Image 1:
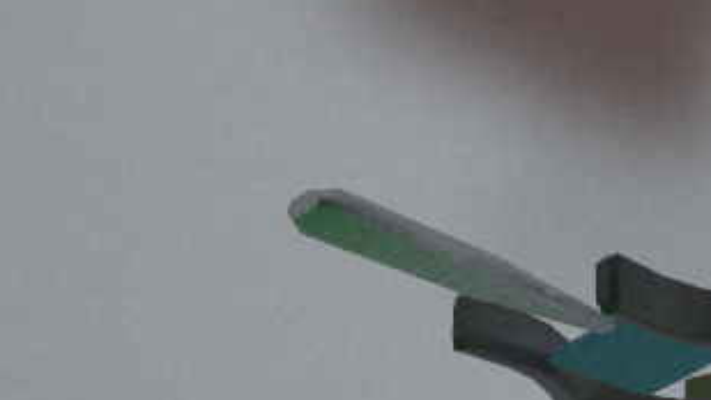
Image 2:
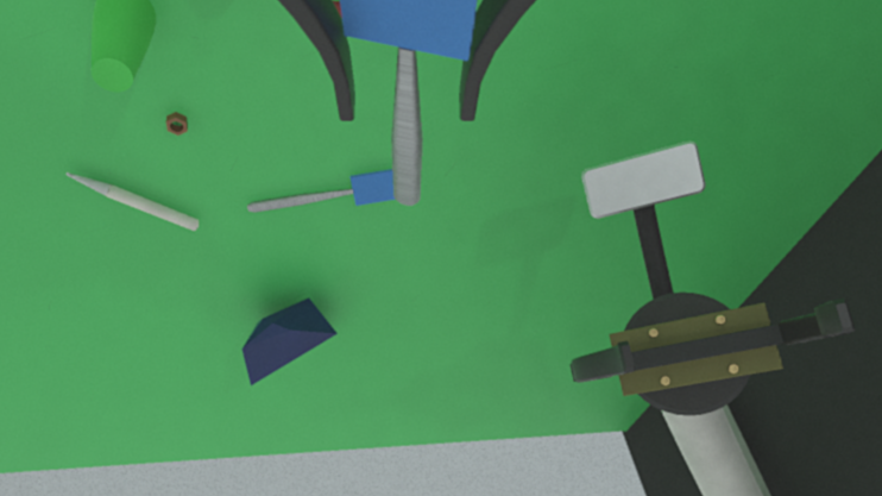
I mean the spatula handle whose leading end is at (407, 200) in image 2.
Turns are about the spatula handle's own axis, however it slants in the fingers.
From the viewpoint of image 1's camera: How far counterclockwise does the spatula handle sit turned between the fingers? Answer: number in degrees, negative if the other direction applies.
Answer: 14
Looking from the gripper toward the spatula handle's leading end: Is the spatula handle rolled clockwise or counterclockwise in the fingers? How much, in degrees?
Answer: clockwise, 14°
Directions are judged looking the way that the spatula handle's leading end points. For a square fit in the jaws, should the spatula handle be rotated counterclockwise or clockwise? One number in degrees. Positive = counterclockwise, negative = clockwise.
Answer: 14
